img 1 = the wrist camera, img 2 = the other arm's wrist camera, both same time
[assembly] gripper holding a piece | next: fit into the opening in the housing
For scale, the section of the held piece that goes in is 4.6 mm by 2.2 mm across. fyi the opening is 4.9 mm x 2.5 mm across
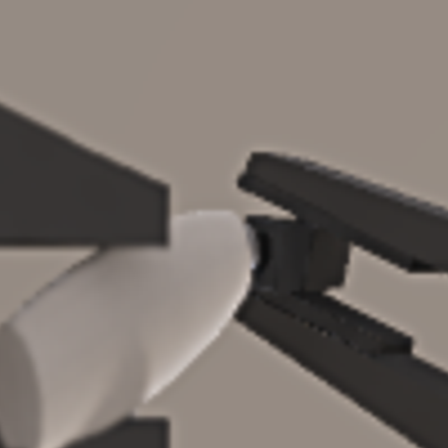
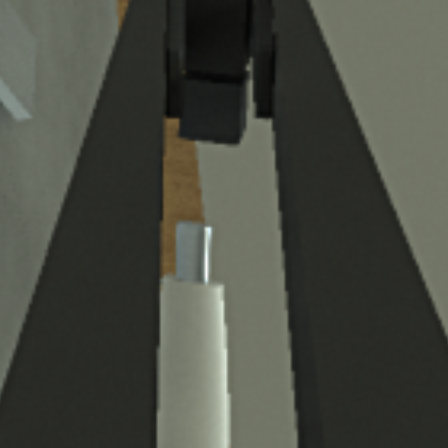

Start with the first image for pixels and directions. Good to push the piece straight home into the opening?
Not yet. Swing the piece's tail end 6° toward the top of the picture and 12° further from the camera, pivoting on its leading end. Twist it 18° clockwise, as seen from its tail end. Shift the piece 0.7 mm toward the bottom of the picture and 2.8 mm further from the camera. Then slide it straight in.
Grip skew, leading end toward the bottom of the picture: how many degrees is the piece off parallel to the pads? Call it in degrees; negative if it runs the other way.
-7
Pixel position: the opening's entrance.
x=259, y=253
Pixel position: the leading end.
x=247, y=246
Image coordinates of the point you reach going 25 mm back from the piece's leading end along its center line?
x=200, y=276
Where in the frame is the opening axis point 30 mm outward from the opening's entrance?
x=138, y=253
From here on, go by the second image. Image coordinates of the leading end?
x=193, y=223
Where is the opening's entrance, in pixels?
x=212, y=135
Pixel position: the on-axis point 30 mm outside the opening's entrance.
x=201, y=353
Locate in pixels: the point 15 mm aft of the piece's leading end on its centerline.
x=190, y=344
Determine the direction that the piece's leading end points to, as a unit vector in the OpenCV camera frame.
[0.03, -1.00, -0.05]
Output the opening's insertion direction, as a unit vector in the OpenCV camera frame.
[0.04, -0.96, -0.28]
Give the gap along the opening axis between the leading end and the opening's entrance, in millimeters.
10.8
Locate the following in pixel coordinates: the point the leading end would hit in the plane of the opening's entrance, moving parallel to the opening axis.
x=197, y=142
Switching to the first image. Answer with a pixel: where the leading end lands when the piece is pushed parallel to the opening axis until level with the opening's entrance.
x=284, y=246
